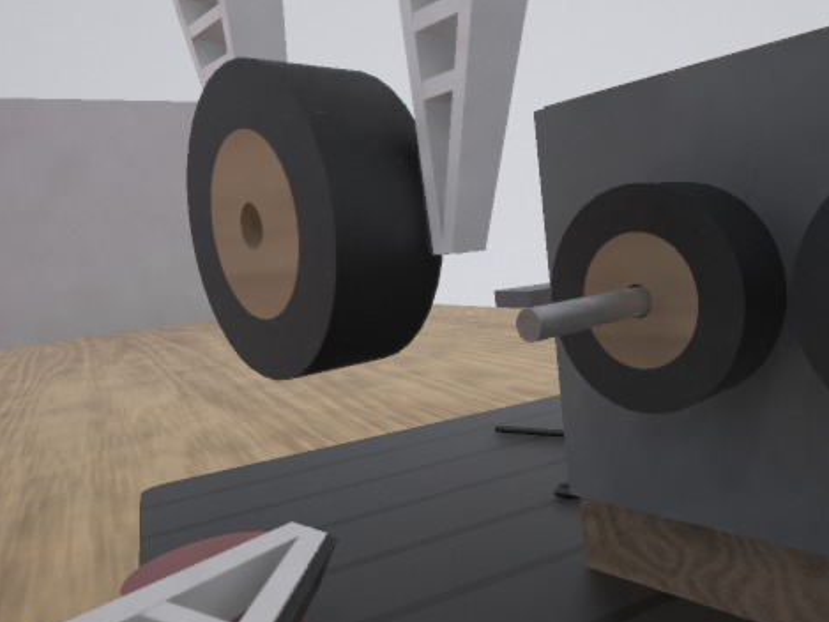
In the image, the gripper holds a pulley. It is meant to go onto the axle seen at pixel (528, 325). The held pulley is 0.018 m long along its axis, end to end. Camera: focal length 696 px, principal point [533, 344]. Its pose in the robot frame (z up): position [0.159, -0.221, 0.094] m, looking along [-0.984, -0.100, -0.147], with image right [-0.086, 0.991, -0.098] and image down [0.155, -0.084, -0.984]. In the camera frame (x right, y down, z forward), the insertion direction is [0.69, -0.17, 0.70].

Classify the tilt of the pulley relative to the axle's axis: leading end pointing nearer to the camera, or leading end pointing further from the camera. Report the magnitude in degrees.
0 deg
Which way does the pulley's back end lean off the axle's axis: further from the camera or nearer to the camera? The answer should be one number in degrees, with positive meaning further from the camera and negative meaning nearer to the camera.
0
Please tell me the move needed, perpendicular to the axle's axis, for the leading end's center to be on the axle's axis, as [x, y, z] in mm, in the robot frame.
[12.4, 15.4, -20.5]
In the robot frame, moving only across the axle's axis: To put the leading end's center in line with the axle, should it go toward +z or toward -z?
-z
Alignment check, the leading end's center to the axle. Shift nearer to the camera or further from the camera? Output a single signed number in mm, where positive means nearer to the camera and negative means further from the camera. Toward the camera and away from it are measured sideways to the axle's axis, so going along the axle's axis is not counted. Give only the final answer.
+18.9
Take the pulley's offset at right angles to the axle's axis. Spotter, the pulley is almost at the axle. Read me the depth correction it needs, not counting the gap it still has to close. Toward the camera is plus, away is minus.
+18.9 mm
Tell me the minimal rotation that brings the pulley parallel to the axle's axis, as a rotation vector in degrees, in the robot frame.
[0, 0, 0]
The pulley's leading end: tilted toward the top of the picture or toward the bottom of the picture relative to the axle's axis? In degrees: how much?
0 deg
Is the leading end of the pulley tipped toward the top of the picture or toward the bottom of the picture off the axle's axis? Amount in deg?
0 deg
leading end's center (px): [357, 220]
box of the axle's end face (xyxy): [516, 308, 541, 342]
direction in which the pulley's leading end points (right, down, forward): [0.69, -0.17, 0.70]
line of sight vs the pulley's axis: 58 deg
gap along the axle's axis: 18.3 mm
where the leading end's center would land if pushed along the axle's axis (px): [442, 215]
